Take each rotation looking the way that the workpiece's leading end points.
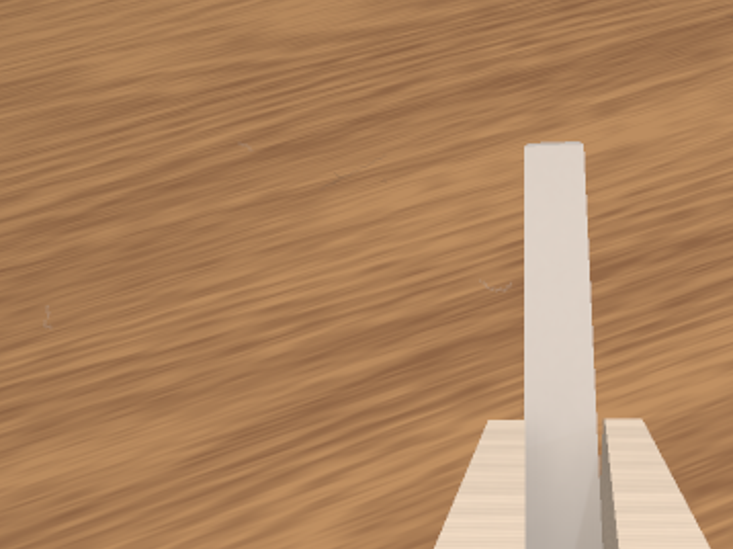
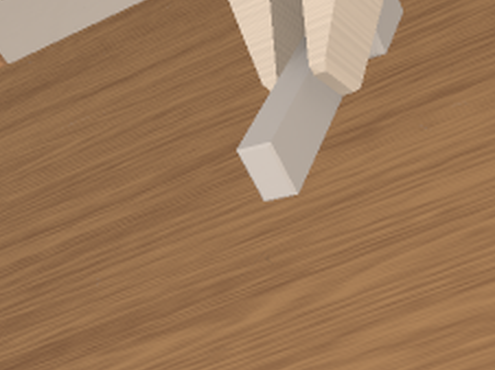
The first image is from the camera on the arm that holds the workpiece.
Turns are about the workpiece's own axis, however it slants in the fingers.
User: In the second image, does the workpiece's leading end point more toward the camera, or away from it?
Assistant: Toward
